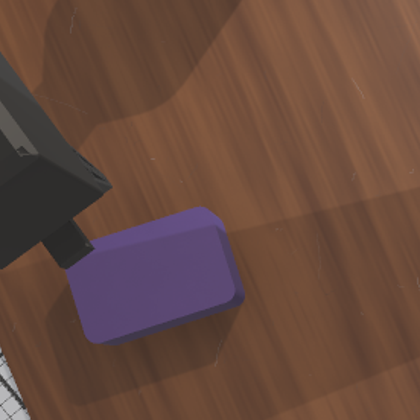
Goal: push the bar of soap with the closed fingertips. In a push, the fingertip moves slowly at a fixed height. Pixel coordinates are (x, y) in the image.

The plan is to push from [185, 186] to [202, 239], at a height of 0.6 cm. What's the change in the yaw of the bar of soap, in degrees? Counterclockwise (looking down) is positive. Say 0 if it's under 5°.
-19

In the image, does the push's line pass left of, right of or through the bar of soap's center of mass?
Right of it

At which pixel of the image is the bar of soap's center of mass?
[156, 277]

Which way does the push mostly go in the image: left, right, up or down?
down
